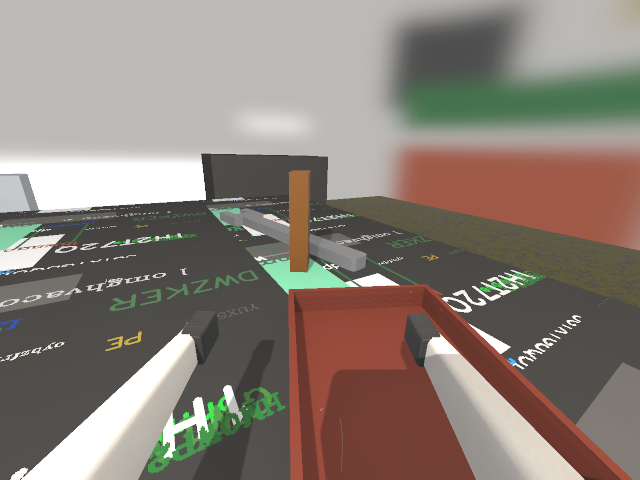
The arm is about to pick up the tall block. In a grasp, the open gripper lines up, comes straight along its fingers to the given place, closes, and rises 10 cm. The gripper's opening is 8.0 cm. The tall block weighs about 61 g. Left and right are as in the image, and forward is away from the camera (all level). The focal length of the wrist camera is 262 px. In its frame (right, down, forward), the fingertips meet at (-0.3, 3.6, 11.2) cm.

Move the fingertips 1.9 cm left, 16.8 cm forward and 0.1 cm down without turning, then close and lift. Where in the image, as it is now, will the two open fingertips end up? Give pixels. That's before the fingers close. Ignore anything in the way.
(259, 223) and (336, 224)

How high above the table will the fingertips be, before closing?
5.0 cm

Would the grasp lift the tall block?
Yes

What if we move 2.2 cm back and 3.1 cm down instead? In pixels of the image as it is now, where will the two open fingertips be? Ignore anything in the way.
(204, 427) and (412, 428)

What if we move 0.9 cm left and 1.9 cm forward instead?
(213, 299) and (374, 301)

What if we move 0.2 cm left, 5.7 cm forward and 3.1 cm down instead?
(251, 310) and (370, 311)
